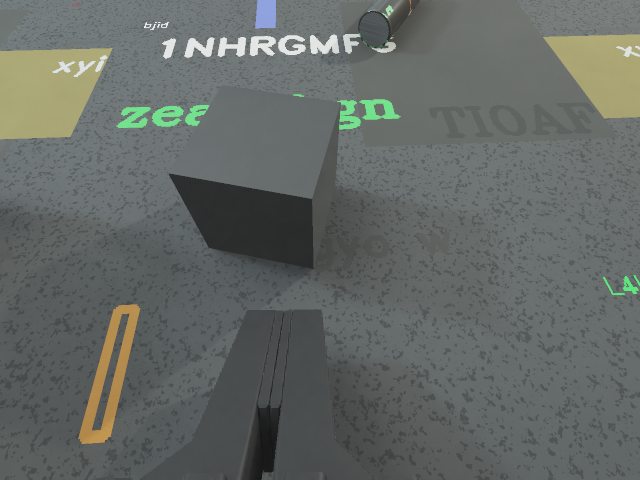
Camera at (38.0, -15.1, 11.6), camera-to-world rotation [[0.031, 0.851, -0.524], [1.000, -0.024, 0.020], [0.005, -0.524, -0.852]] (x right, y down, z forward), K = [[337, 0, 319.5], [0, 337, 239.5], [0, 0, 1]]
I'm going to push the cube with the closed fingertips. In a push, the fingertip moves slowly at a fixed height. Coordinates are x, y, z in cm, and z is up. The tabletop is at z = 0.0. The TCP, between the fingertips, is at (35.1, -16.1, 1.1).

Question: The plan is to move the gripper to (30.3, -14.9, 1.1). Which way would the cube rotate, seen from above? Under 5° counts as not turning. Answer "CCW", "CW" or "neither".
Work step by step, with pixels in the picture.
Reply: The push goes from (285, 337) to (317, 211).
In the picture, it goes mostly up.
The center of mass is at (269, 180). Projected to the push's height, it's at (272, 198).
The push's line passes right of the center of mass.
Pushing up, right of the center of mass, turns it counterclockwise.
Answer: CCW

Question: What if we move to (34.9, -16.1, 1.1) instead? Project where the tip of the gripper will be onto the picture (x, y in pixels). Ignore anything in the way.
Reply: (285, 330)
